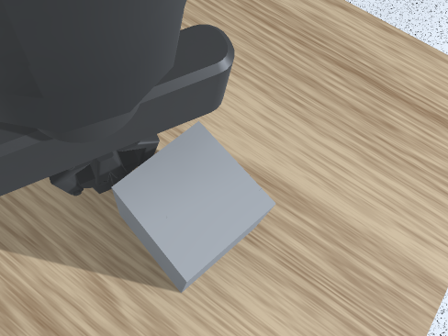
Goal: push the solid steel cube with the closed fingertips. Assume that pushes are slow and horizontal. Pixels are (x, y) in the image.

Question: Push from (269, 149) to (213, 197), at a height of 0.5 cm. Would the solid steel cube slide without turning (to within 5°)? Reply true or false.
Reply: true
